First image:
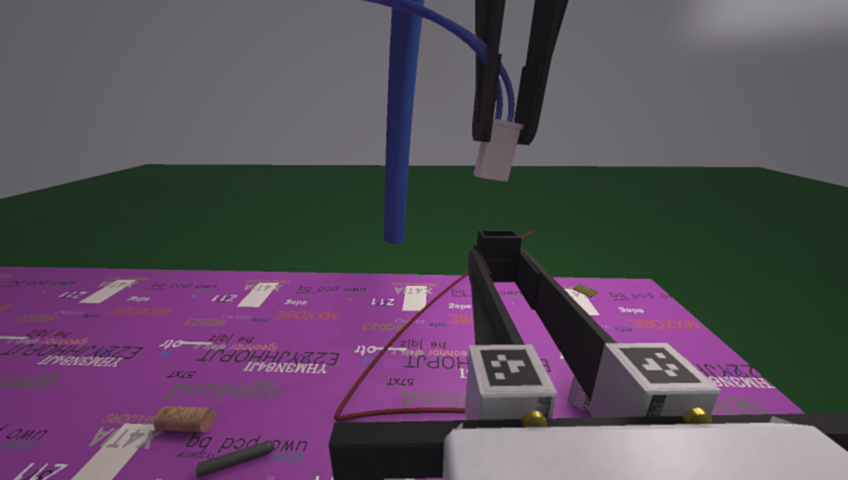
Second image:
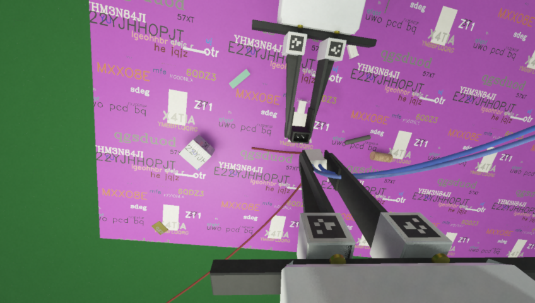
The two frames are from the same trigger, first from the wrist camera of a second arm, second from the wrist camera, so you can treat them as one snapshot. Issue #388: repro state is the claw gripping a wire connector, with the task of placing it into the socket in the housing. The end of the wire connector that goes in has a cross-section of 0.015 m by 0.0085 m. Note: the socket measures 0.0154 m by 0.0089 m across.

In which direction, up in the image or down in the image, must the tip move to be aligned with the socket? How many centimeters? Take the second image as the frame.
Up, 0.63 cm

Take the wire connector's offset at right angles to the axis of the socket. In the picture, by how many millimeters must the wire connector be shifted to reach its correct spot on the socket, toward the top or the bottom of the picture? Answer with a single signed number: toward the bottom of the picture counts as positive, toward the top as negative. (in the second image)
-6.3 mm

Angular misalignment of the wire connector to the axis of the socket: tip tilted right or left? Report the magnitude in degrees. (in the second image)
Right, 9°

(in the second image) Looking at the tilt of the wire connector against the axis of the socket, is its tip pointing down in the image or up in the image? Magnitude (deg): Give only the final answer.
Down, 2°

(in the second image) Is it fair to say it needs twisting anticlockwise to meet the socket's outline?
No

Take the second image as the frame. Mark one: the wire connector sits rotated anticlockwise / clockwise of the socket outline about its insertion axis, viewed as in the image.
anticlockwise

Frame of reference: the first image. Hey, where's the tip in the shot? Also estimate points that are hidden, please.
[490, 178]

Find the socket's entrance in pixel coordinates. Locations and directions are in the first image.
[499, 233]

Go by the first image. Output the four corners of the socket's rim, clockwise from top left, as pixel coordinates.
[481, 231], [511, 230], [517, 235], [485, 236]

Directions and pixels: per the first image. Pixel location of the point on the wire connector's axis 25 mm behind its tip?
[502, 124]

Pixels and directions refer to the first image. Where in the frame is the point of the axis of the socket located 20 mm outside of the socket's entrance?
[502, 193]

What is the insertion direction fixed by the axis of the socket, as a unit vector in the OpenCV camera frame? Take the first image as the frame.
[0.00, 0.95, 0.31]

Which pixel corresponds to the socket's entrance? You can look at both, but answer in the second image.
[301, 137]

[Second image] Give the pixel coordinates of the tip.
[311, 153]

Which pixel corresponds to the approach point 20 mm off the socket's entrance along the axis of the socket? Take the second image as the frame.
[306, 144]

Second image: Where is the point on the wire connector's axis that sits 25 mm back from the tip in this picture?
[315, 164]

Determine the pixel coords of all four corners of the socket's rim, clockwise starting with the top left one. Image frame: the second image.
[294, 133], [309, 134], [307, 142], [293, 141]

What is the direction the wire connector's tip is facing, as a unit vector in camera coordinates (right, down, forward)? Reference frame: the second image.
[0.08, -0.36, 0.93]

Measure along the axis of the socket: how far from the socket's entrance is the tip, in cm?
2.61 cm

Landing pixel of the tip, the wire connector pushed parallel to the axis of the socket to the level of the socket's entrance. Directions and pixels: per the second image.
[304, 143]

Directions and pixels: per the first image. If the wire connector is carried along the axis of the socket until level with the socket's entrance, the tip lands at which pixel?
[486, 230]

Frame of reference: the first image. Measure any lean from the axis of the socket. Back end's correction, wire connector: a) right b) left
b
